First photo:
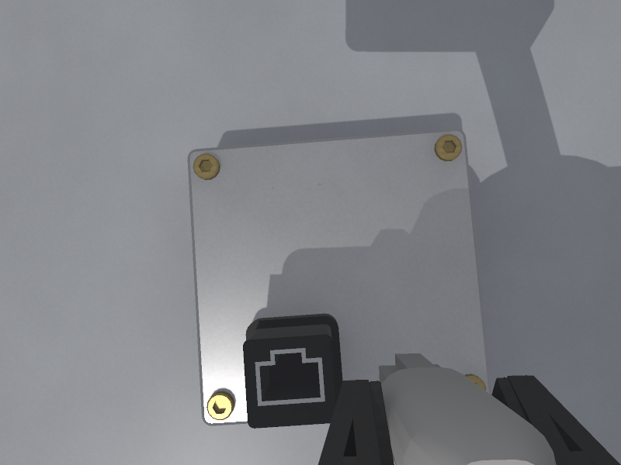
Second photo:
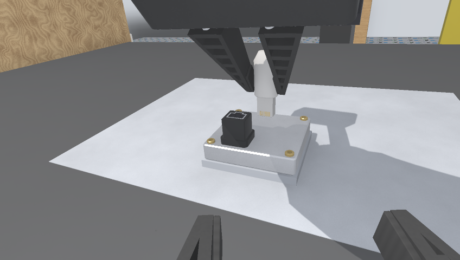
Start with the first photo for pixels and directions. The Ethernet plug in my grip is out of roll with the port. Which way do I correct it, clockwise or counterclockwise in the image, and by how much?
Counterclockwise, by 2°.
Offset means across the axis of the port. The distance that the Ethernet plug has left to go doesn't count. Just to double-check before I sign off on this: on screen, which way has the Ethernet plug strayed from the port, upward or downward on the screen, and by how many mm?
Upward, 1.1 mm
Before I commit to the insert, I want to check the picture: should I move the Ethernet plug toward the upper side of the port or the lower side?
Move it toward the lower side in the picture.
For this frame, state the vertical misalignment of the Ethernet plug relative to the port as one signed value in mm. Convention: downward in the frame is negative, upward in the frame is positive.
+1.1 mm
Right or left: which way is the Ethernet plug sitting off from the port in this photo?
right
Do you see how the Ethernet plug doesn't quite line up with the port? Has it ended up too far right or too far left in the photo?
It's ended up too far right.
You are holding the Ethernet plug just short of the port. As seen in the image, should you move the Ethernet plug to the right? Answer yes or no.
No
